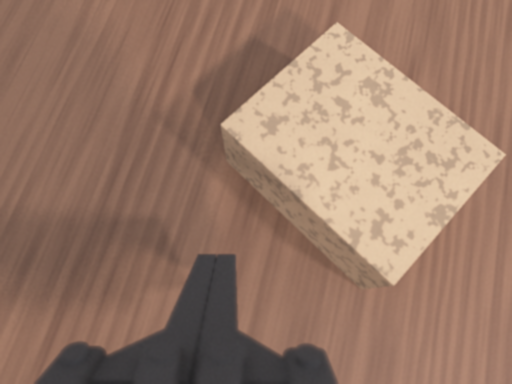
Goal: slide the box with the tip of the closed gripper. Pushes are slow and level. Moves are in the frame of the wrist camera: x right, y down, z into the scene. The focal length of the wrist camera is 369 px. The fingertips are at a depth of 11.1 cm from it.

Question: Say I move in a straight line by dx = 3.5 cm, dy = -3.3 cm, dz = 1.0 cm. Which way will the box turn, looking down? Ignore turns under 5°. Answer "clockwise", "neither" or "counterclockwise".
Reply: neither

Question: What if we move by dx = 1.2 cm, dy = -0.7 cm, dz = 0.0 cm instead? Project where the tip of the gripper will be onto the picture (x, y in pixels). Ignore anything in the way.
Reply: [257, 263]

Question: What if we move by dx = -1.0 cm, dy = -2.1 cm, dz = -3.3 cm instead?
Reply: [155, 228]

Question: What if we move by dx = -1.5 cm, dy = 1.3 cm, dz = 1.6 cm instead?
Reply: [179, 313]

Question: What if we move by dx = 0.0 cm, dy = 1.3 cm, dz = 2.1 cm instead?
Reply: [223, 309]

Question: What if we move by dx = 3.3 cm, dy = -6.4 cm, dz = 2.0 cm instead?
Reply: [317, 93]

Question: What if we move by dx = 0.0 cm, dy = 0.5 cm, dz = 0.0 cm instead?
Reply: [217, 303]
